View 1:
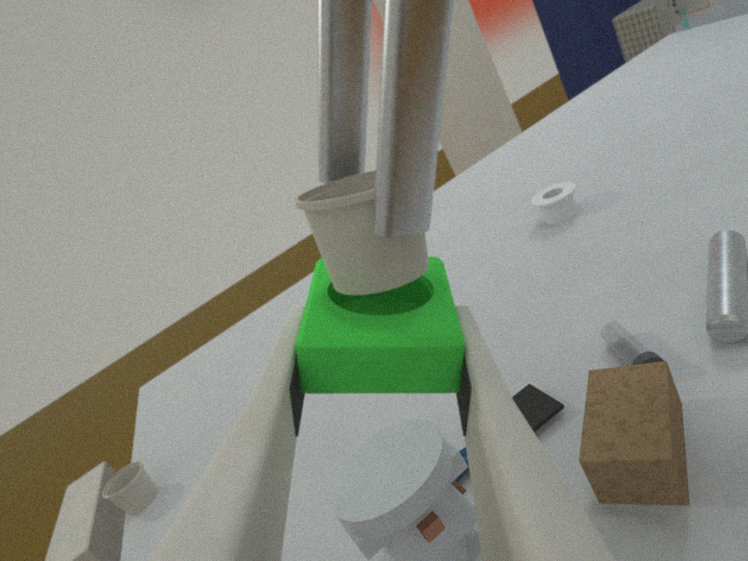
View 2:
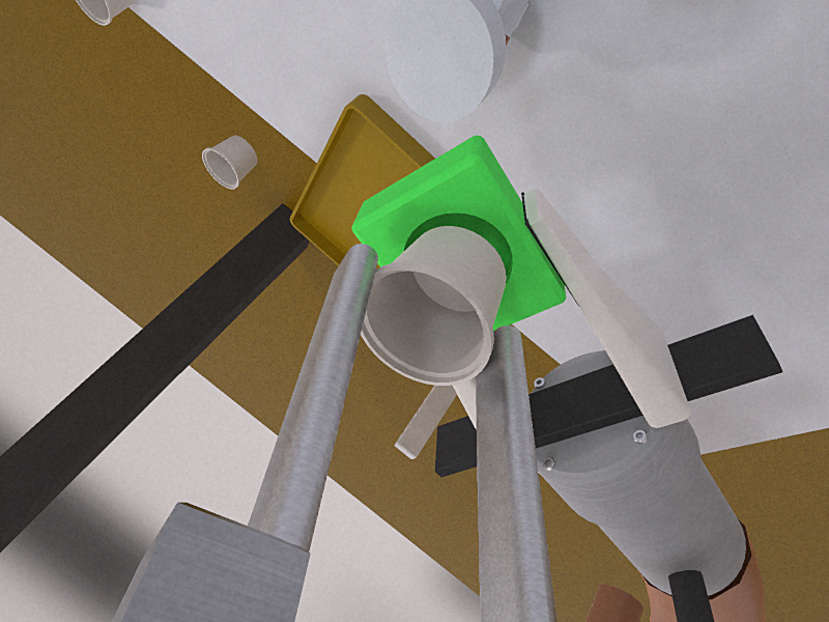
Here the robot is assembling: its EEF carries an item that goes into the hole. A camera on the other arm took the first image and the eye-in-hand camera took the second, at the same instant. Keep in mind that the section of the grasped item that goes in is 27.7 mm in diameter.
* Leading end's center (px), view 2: [456, 271]
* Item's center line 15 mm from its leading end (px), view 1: [368, 224]
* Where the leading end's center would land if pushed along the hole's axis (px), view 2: [458, 262]
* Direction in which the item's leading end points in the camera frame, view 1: [0.23, 0.92, 0.32]
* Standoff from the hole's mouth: 4.5 mm
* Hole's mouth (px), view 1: [380, 288]

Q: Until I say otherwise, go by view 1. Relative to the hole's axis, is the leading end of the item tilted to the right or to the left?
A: Right
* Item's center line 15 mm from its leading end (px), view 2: [437, 302]
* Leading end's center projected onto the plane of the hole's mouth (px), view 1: [381, 288]

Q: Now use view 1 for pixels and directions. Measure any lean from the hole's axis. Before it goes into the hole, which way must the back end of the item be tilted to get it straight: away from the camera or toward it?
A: The back end must be tilted 7° toward the camera.
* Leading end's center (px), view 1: [381, 274]
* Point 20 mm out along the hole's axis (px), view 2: [451, 304]
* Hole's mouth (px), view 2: [457, 262]
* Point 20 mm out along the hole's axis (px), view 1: [380, 223]
